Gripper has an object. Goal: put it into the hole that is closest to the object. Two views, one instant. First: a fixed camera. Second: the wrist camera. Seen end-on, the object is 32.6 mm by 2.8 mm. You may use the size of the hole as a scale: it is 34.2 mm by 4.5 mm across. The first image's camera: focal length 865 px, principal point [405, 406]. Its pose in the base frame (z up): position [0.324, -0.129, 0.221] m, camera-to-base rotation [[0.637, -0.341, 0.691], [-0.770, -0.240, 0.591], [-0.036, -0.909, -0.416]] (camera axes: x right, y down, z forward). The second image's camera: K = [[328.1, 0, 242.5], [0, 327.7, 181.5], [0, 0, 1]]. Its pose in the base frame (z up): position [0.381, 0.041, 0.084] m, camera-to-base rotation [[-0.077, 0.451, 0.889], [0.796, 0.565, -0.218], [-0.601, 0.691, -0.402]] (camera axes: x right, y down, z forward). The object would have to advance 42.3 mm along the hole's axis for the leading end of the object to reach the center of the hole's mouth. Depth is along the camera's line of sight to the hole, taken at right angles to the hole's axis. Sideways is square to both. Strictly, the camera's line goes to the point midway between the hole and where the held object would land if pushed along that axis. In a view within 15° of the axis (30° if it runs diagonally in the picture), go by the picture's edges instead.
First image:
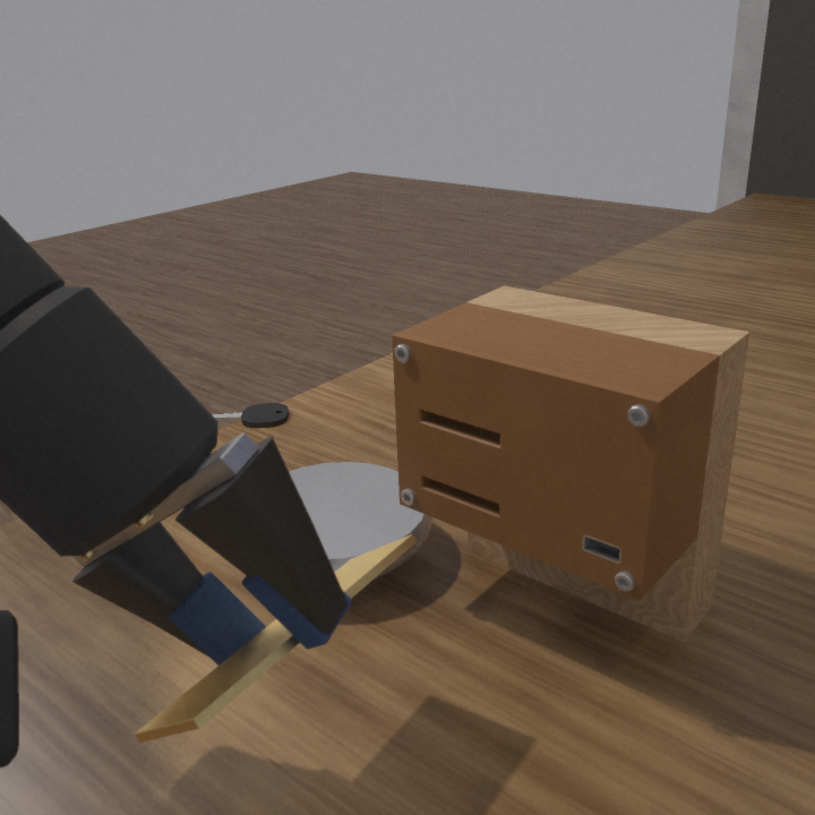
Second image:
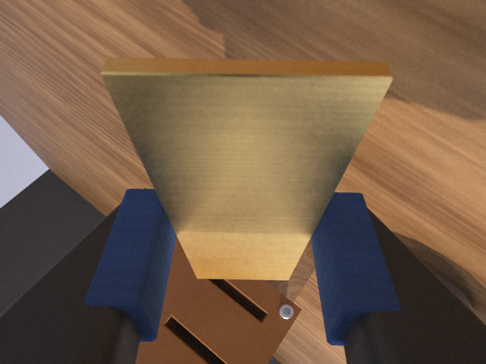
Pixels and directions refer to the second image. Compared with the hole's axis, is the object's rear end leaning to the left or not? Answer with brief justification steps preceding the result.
Leading end at [242, 275]
50 mm back along its center line: [243, 220]
If it were straight, that would be at [259, 231]
The difference has a component of 15.8 px to the left
At about 4.42 px/mm, that's 15.8 / 4.42 = 3.6 mm
Its rear end leans asin(3.6 / 50) = 4° that way, so its leading end points to the right
Final answer: Yes
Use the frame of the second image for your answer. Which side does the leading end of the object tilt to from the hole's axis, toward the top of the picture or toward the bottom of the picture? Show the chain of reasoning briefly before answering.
Leading end at [242, 275]
50 mm back along its center line: [243, 220]
If it were straight, that would be at [259, 231]
The difference has a component of 11.6 px toward the top of the picture
At about 4.22 px/mm, that's 11.6 / 4.22 = 2.7 mm
Its rear end leans asin(2.7 / 50) = 3° that way, so its leading end points toward the bottom of the picture
Final answer: Down
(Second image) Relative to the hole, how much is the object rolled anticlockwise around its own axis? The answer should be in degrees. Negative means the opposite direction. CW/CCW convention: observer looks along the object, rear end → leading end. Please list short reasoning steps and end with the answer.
Across its leading end, its midline runs from [197, 274] to [288, 276]
Matched to the hole, that would run from [208, 249] to [280, 304]
So it's rolled about 36° anticlockwise
Final answer: 36
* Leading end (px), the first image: [383, 550]
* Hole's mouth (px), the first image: [459, 495]
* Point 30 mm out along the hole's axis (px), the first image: [406, 532]
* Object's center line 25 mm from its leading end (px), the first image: [335, 589]
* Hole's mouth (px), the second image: [235, 294]
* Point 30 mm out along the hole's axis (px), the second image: [239, 283]
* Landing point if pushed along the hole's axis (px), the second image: [236, 293]
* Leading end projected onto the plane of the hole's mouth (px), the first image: [459, 497]
